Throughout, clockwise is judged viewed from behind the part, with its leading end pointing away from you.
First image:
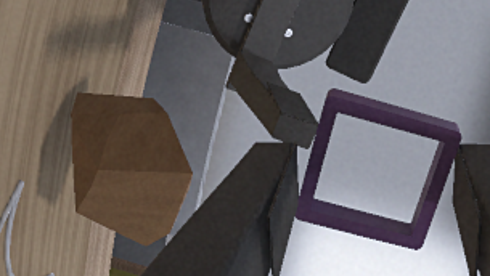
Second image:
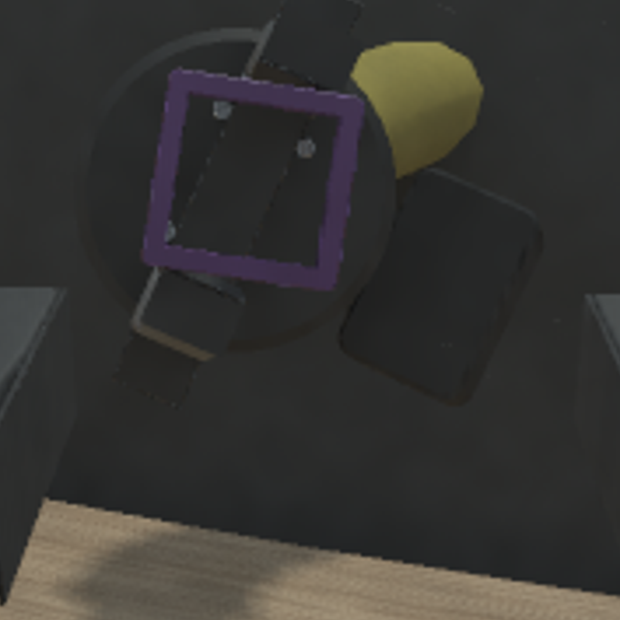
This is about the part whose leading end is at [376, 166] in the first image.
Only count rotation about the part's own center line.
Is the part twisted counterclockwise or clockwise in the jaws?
clockwise
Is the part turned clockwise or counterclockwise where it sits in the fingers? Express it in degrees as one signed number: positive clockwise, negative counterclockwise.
15.7
